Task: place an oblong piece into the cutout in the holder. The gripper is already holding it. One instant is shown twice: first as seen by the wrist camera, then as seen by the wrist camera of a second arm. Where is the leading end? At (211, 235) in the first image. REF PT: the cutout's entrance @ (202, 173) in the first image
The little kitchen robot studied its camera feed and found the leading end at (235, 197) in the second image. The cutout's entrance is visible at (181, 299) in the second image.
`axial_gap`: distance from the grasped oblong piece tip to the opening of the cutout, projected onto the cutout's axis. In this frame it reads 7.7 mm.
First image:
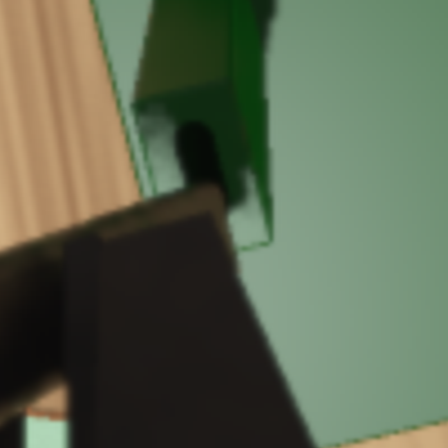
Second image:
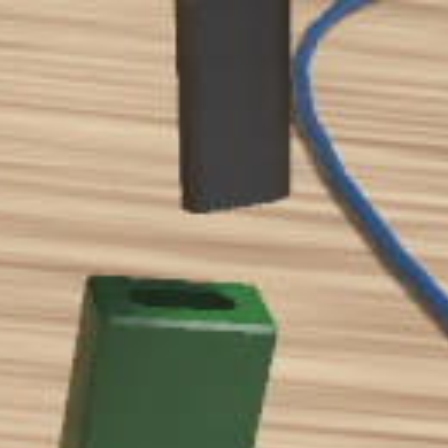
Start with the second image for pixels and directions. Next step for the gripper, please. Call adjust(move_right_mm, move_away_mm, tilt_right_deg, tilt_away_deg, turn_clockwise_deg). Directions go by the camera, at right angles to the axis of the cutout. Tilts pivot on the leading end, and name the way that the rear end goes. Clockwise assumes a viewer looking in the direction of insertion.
adjust(-2.3, -0.8, 10, 12, 2)
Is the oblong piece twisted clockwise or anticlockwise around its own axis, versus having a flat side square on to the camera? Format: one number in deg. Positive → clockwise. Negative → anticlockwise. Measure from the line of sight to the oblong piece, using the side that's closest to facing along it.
-12
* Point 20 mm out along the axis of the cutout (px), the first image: (196, 254)
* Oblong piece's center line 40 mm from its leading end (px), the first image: (55, 307)
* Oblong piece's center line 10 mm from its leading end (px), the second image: (233, 64)
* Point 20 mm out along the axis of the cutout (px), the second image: (234, 17)
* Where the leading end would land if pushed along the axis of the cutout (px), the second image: (215, 300)
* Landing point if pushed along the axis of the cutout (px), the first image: (213, 205)
